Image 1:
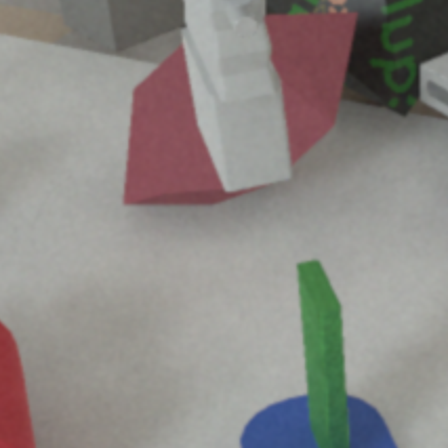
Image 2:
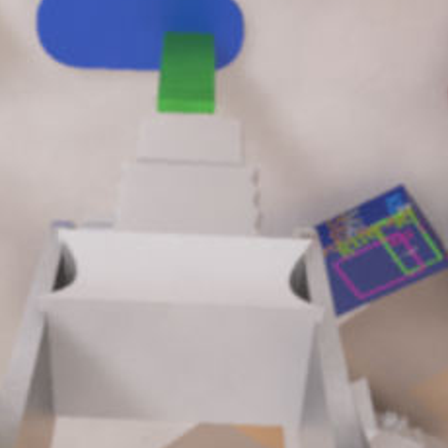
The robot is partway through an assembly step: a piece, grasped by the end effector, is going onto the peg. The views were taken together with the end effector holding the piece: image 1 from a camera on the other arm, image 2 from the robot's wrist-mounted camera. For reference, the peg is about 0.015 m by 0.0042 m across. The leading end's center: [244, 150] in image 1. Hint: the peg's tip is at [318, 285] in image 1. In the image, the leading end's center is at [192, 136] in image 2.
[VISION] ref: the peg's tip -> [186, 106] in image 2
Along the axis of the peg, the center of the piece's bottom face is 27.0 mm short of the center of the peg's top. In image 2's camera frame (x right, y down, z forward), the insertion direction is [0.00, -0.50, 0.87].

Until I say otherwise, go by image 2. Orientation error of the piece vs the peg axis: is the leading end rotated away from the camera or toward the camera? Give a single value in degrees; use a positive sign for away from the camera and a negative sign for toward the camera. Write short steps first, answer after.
If it were straight, the piece would be seen about 35° from end-on
It's seen about 33° from end-on
Its tail end leans 35 - 33 = 2° toward the camera, so its leading end points away from the camera
Final answer: 2

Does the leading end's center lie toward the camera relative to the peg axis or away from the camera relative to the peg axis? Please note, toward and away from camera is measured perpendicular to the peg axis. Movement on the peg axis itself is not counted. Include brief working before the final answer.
Image 2: leading end at [192, 136], peg at [186, 106]
Image 1: leading end at [244, 150], peg at [318, 285]
Let g be the gap along the axis, d the offset away from image 2's camera, and s the offset to the right in image 2
s ≈ 1.7 mm
In image 2 it looks 6.5 mm out along the axis: 0.54 g + 0.84 d - 0.01 s = 6.5
In image 1 it looks 21.5 mm out along the axis: 0.81 g + 0.13 d + 0.58 s = 21.5
Solving: g = 26.9 mm, d = -9.5 mm
Final answer: Toward

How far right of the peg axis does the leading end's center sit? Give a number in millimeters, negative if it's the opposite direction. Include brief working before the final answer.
Leading end at [192, 136], peg at [186, 106]
Gap along the axis ≈ 27.0 mm
Pushed straight on, it lands at [194, 73]
Its miss has a component of 6.9 px right
Scale that way ≈ 3.99 px/mm
Offset = 6.9 / 3.99 = 1.7 mm
Final answer: 1.7
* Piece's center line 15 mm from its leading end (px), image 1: [230, 63]
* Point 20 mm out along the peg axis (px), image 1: [311, 184]
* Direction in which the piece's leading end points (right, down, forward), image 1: [0.02, 0.75, 0.66]
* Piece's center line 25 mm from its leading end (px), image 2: [188, 209]
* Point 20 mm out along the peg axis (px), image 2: [184, 153]
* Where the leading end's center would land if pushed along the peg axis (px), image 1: [259, 291]
